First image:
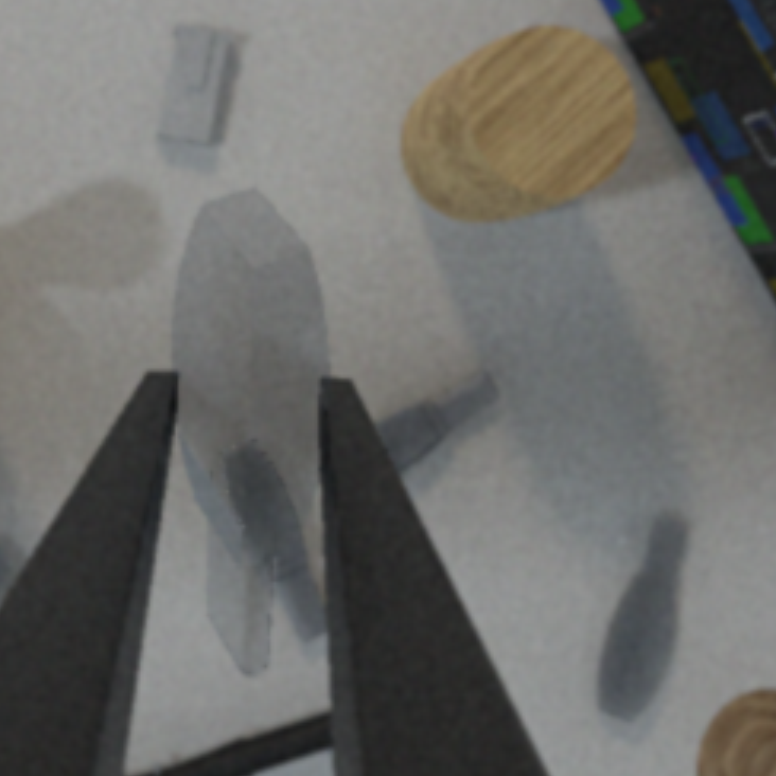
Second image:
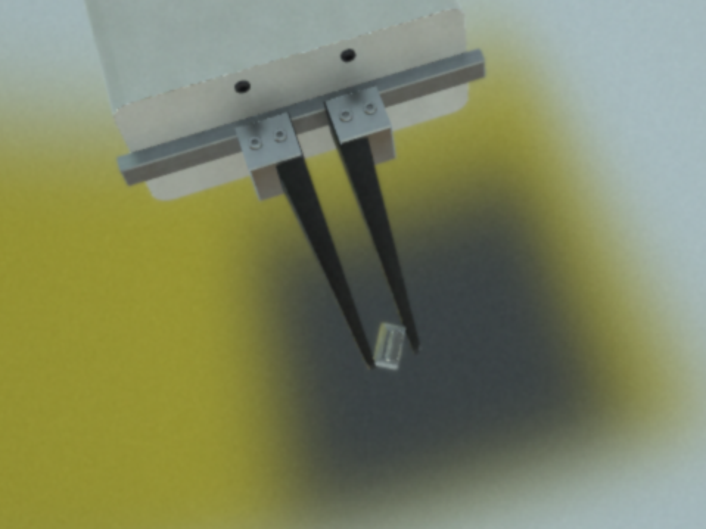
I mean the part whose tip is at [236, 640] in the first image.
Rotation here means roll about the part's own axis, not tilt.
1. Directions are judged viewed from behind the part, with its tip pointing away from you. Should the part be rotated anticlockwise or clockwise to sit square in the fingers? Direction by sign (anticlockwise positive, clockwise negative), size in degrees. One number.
-31

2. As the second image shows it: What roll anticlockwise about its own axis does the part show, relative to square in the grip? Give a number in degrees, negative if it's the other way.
-31

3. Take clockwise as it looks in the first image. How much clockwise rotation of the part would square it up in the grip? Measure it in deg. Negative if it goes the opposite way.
31

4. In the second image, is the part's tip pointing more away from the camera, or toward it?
Toward

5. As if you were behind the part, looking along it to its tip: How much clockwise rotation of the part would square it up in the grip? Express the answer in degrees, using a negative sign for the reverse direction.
31
